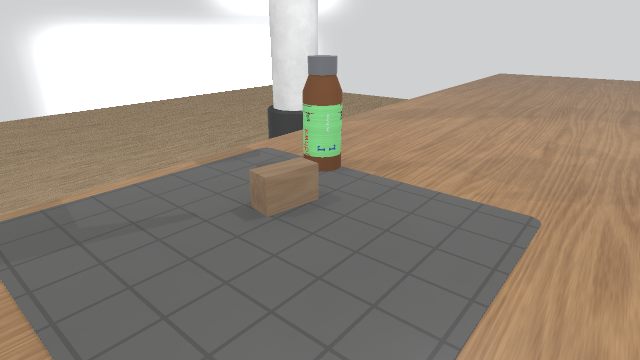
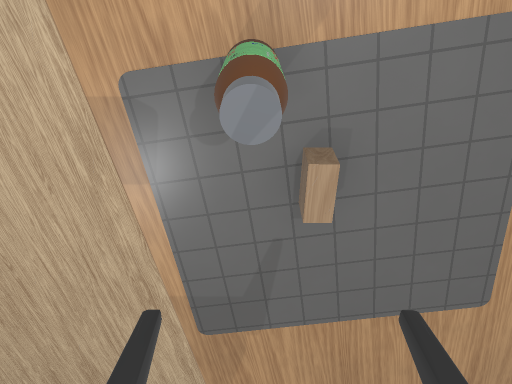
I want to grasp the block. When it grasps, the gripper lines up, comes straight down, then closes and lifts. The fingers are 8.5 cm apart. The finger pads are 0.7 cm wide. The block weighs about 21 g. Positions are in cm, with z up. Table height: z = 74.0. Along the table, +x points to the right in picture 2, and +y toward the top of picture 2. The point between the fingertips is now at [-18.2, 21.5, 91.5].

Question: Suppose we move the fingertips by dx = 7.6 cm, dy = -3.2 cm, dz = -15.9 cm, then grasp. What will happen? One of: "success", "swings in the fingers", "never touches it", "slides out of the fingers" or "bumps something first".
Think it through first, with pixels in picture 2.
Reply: Open fingertips: [309, 183] and [417, 183]
Their height above the table: 1.6 cm
Way in: a finger hits the block at [306, 196].
Answer: bumps something first

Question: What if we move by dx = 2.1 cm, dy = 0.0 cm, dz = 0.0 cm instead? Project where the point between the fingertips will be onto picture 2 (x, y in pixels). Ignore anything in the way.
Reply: [338, 315]

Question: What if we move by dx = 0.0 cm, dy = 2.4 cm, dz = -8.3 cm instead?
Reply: [272, 158]

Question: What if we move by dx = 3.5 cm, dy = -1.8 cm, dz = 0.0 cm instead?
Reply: [371, 348]

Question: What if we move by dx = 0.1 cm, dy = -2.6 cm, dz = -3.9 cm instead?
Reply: [275, 289]

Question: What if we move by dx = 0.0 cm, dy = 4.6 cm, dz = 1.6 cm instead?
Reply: [290, 235]

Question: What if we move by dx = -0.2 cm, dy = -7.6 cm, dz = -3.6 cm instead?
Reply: [267, 361]

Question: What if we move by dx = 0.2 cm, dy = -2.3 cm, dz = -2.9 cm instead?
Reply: [278, 301]
